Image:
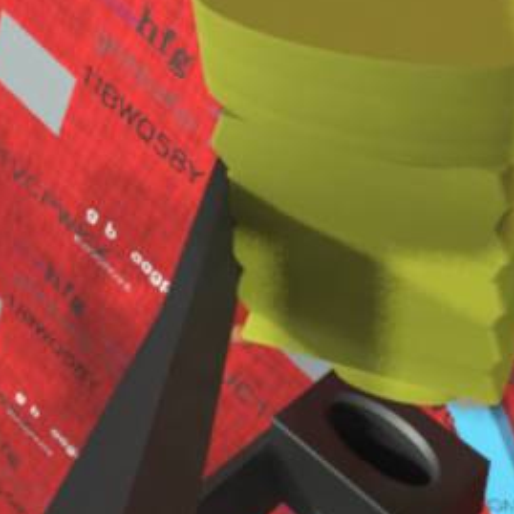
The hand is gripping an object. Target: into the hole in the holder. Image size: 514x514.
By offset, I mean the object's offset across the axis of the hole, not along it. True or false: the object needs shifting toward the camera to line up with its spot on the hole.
True
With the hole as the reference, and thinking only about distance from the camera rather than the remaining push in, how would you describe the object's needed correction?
Closer to the camera
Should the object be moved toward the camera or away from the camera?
toward the camera
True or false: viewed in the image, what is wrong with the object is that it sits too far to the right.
True
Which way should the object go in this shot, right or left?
It should go left.
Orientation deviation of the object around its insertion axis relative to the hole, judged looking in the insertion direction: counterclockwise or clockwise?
counterclockwise
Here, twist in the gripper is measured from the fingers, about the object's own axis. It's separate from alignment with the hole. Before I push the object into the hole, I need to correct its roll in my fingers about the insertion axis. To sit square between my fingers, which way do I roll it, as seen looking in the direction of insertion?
Counterclockwise
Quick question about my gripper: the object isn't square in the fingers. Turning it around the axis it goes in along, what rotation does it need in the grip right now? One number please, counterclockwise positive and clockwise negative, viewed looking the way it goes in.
20°
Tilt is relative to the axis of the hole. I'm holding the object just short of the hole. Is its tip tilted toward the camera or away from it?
Toward the camera.
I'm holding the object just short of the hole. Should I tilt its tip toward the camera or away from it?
Away from the camera.
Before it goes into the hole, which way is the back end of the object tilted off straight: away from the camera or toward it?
The back end is tilted 2° away from the camera.
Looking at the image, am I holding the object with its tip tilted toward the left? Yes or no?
No
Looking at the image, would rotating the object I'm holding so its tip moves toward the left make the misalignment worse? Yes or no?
No
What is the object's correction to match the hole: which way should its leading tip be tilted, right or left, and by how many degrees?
Left, 3 degrees
